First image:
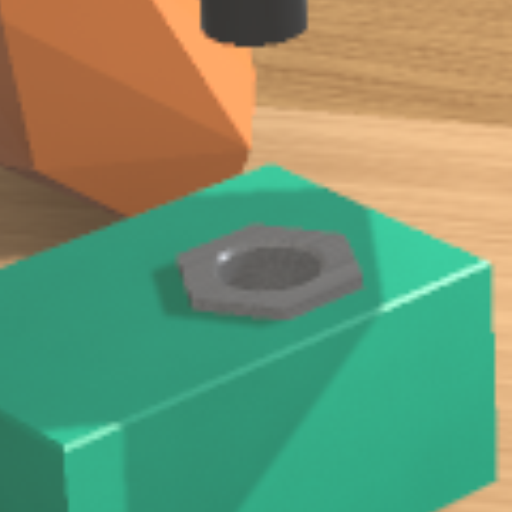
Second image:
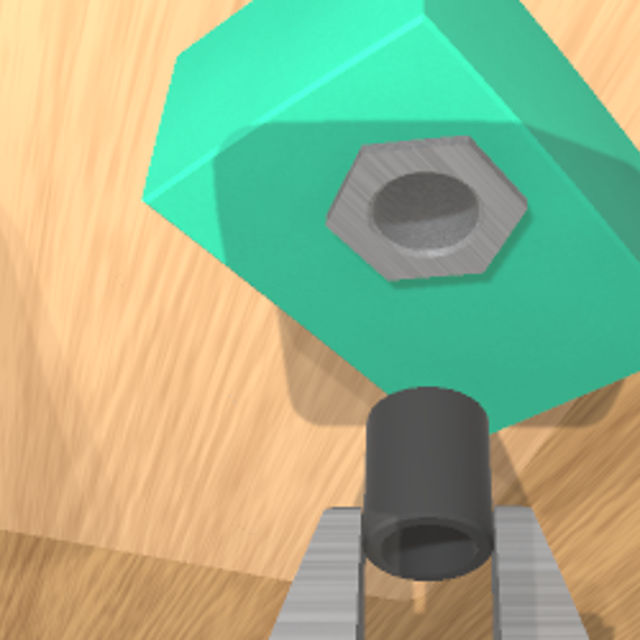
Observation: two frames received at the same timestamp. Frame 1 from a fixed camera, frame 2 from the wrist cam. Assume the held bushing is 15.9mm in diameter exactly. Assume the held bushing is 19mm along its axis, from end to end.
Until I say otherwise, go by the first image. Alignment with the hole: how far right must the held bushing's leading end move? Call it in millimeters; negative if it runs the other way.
0.0
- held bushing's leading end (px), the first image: (254, 26)
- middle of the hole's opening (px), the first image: (269, 265)
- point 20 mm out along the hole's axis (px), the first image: (262, 148)
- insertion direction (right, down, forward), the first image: [-0.01, 0.90, 0.45]
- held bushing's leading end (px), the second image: (427, 425)
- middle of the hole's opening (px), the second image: (425, 215)
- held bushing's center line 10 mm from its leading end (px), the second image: (428, 488)
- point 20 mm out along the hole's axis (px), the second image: (426, 311)
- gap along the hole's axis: 40.2 mm
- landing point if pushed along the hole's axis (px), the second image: (425, 215)
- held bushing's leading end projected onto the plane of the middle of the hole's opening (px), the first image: (269, 265)
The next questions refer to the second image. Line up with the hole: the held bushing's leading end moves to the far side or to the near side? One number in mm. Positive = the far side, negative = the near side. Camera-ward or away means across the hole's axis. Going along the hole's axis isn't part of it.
0.0
